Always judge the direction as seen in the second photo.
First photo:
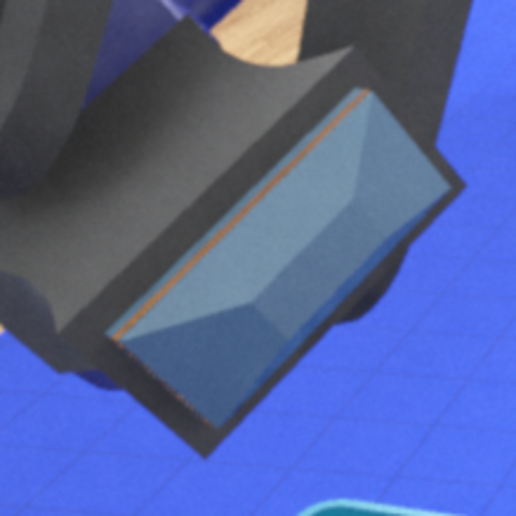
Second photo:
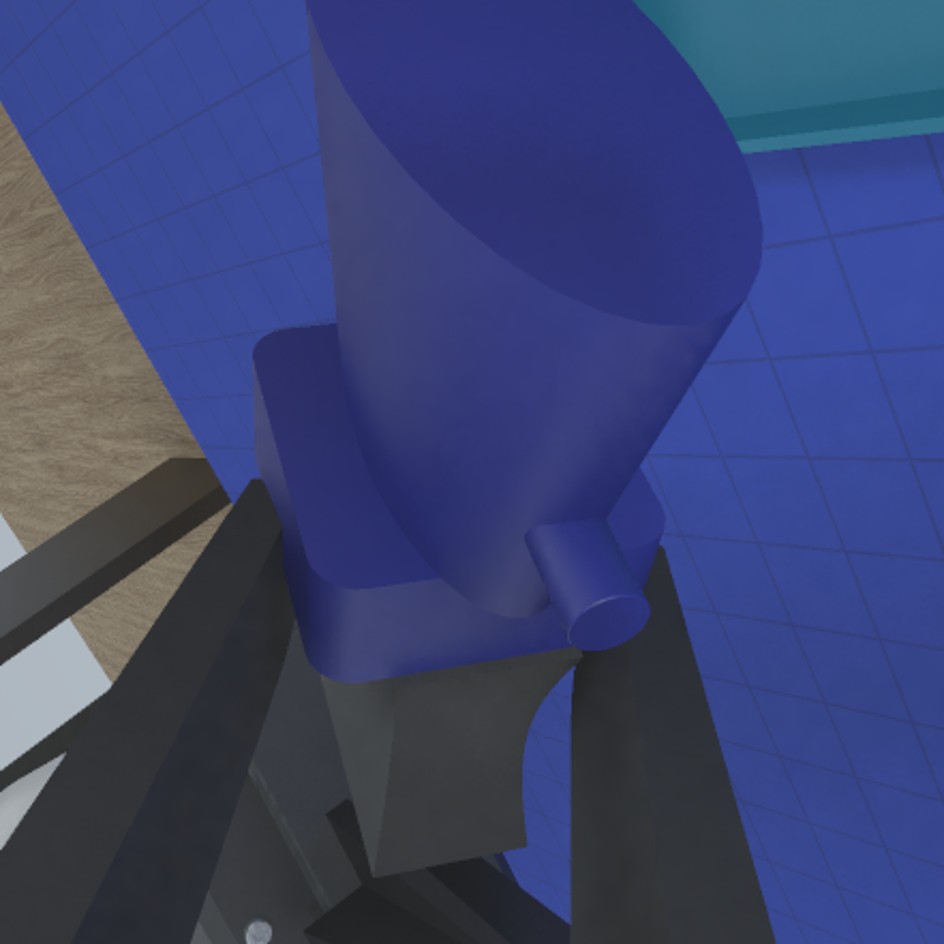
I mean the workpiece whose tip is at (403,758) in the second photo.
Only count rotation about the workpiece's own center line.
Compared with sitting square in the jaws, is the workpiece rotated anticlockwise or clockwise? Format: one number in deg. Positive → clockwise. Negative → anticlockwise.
-23
